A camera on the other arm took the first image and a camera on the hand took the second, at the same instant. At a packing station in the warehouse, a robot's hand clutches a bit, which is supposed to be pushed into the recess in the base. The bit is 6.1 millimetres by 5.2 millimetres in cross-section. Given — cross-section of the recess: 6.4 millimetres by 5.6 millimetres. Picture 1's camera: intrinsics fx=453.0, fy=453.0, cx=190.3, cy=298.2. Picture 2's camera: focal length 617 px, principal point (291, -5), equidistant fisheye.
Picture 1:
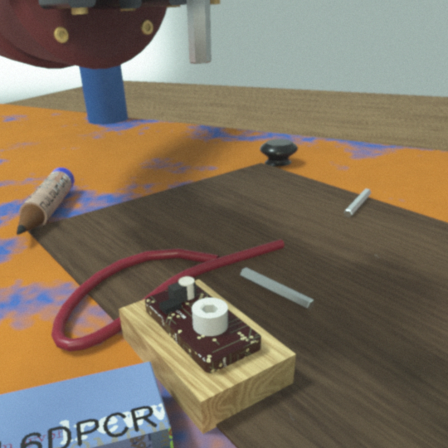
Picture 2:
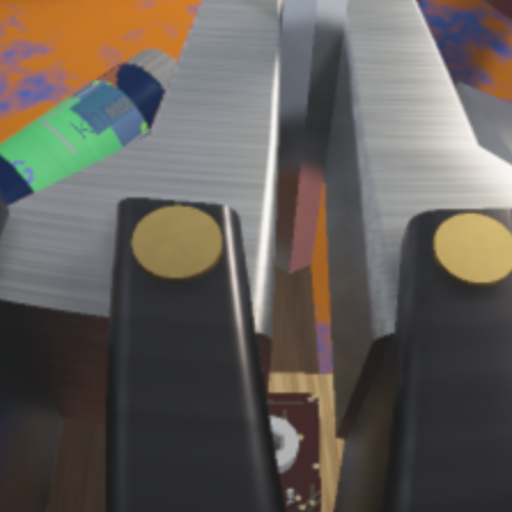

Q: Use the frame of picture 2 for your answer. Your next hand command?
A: It's lined up and straight, so guide it straight in.
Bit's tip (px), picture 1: (200, 62)
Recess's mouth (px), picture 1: (209, 307)
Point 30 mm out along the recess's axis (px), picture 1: (207, 234)
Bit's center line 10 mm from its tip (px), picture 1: (199, 20)
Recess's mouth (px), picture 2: (269, 441)
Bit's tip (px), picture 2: (289, 255)
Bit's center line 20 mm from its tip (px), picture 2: (300, 145)
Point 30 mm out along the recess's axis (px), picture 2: (273, 399)
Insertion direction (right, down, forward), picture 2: [-0.06, 0.85, 0.53]
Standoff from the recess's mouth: 82.0 mm
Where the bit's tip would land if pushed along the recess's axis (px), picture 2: (269, 441)
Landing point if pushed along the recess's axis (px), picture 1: (209, 307)

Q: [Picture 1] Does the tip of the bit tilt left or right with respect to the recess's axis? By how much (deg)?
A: 0°
